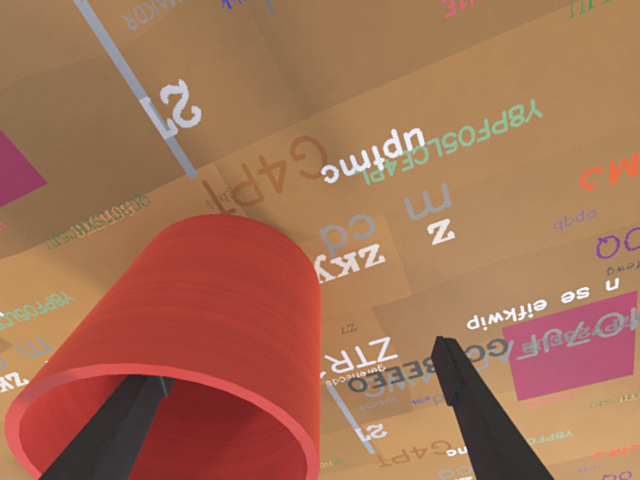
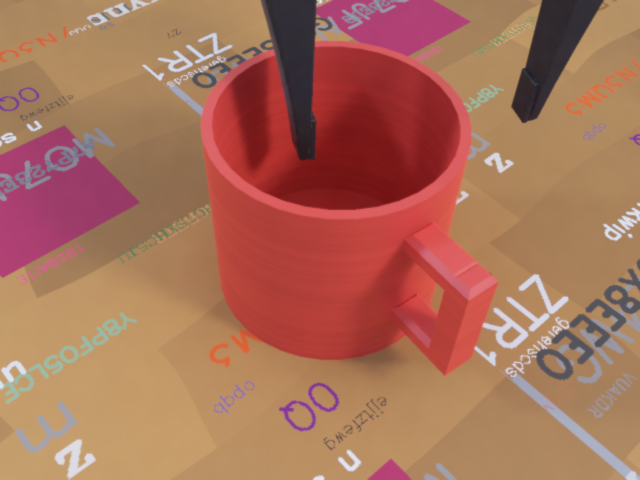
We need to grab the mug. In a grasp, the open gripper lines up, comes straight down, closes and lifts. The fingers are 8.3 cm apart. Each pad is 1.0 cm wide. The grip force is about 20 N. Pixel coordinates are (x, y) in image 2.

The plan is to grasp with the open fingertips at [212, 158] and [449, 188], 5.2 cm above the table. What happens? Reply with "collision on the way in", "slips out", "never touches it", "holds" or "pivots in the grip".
collision on the way in
